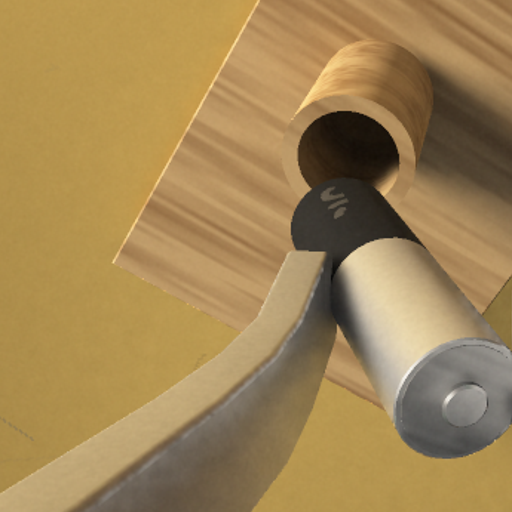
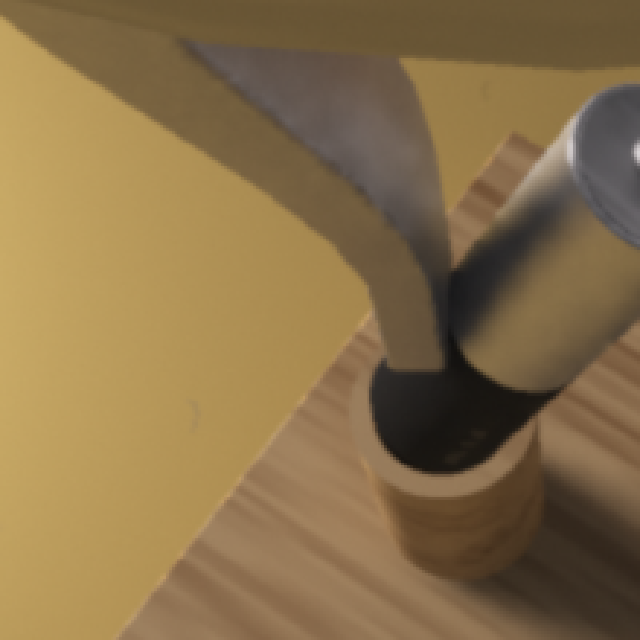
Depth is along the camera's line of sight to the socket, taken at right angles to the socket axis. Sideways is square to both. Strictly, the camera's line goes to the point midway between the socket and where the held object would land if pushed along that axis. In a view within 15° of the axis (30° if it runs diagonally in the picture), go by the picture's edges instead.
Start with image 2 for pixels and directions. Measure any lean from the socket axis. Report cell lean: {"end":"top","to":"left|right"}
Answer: {"end":"top","to":"right"}
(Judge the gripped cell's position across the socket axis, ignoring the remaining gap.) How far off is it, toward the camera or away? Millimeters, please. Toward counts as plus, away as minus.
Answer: +5 mm
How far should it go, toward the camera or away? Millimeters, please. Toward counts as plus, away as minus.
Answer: -5 mm
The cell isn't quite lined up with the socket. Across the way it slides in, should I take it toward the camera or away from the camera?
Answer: away
